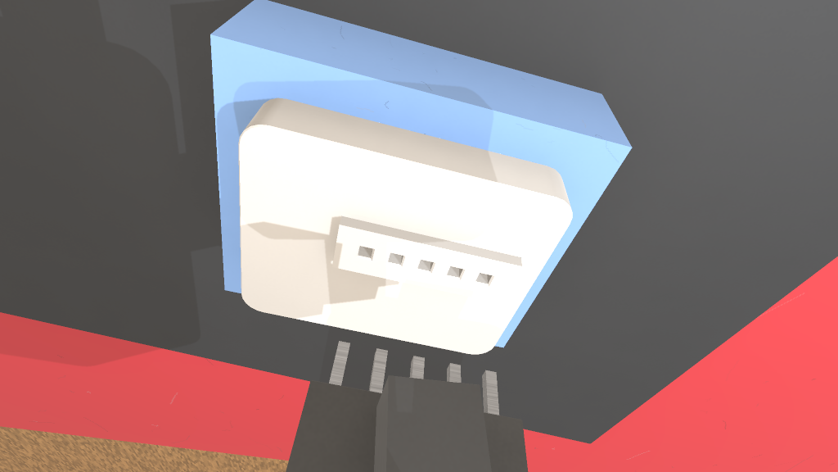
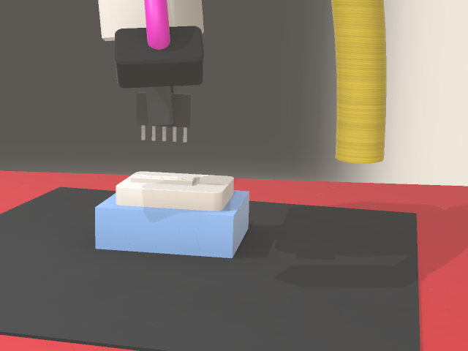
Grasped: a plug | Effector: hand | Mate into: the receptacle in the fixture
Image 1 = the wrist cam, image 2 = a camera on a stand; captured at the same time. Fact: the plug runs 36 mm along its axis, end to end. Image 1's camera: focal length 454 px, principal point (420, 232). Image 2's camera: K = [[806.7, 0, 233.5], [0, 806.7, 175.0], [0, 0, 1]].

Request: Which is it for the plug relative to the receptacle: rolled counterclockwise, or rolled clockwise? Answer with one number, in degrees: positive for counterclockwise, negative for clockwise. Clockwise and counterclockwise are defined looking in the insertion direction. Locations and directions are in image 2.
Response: 0

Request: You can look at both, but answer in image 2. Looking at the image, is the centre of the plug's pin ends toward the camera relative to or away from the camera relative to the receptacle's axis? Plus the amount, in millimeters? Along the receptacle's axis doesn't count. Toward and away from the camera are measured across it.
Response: toward, 0.1 mm
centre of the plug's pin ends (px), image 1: (417, 359)
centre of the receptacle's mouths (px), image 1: (425, 266)
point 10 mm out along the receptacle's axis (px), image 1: (423, 295)
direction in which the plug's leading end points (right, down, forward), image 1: [0.06, -0.65, 0.75]
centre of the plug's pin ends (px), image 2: (164, 140)
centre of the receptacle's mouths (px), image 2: (163, 177)
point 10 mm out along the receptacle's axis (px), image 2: (163, 164)
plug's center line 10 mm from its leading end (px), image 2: (164, 127)
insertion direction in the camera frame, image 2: [-0.03, 0.98, 0.19]
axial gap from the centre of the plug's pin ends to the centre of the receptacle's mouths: 28.1 mm
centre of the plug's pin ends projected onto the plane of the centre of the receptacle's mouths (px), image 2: (163, 177)
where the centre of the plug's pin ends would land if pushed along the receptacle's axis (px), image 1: (425, 266)
